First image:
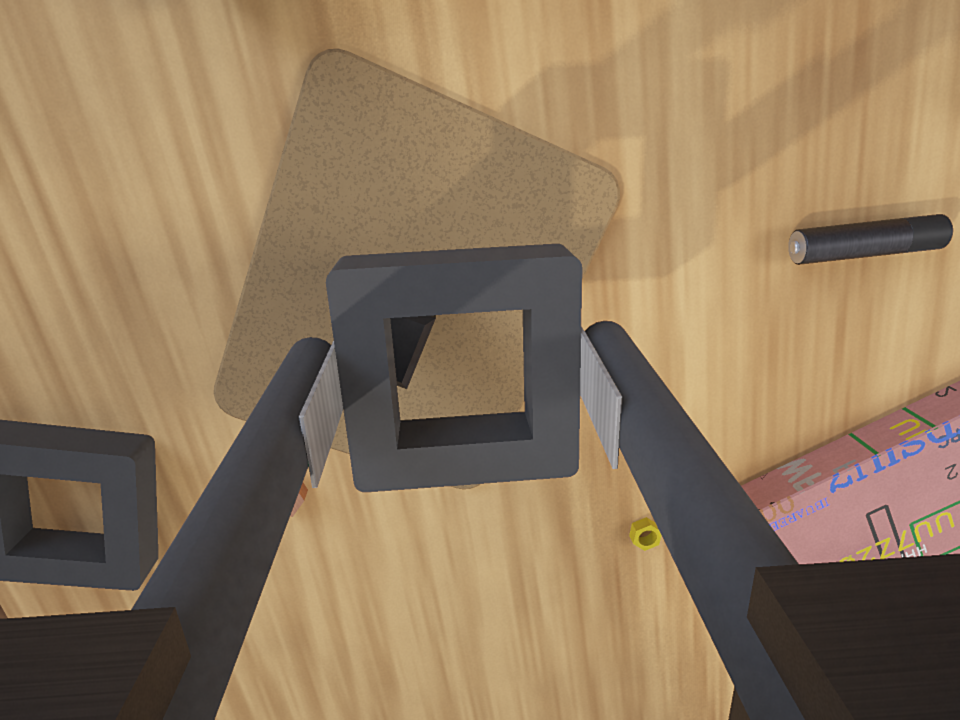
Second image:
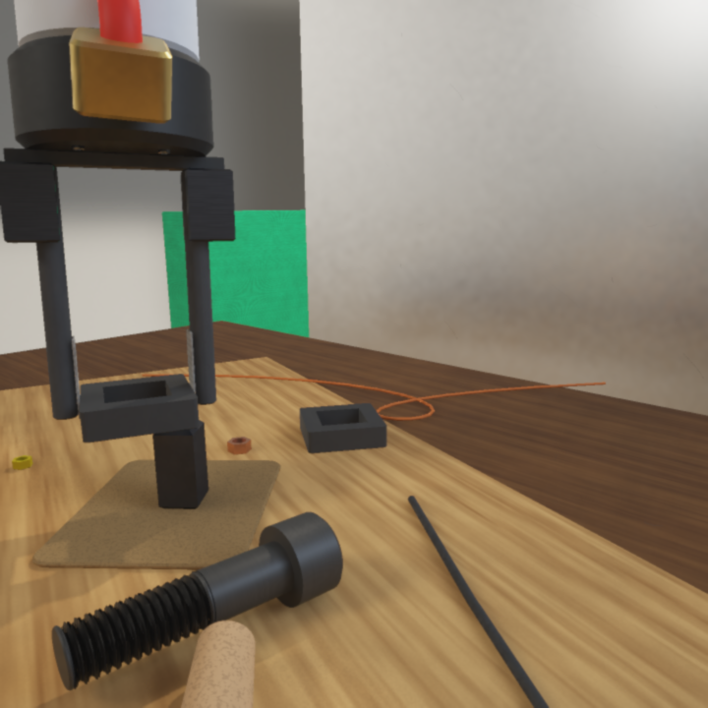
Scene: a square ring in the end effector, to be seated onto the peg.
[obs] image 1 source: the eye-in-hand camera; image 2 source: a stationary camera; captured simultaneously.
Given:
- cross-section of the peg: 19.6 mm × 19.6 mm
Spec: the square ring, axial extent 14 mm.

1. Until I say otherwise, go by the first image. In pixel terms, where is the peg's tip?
[381, 343]
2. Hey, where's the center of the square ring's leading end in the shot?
[459, 357]
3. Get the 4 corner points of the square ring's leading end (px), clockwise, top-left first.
[335, 255], [568, 242], [566, 445], [362, 460]
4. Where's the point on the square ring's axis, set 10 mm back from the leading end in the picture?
[460, 374]
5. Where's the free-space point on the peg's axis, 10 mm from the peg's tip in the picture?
[377, 358]
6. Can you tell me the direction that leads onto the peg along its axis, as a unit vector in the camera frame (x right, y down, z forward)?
[-0.07, -0.36, 0.93]
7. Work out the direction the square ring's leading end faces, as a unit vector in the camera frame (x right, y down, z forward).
[-0.07, -0.36, 0.93]
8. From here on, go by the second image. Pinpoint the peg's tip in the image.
[178, 424]
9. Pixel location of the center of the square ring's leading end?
[139, 419]
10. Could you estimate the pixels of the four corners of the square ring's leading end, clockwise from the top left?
[83, 411], [185, 398], [200, 427], [82, 444]
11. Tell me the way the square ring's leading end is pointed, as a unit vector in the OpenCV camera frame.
[0.01, 0.97, 0.22]
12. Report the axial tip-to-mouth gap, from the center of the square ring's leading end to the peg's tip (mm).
4.5
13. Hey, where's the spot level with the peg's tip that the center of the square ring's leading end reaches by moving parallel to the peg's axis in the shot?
[140, 427]
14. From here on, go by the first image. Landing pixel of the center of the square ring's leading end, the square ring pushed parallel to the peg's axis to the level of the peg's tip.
[458, 351]
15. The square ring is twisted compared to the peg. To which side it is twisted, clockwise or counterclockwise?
Counterclockwise
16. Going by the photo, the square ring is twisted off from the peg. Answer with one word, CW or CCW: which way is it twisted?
CCW
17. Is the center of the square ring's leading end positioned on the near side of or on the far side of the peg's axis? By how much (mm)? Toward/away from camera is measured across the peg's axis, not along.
0.6 mm to the far side
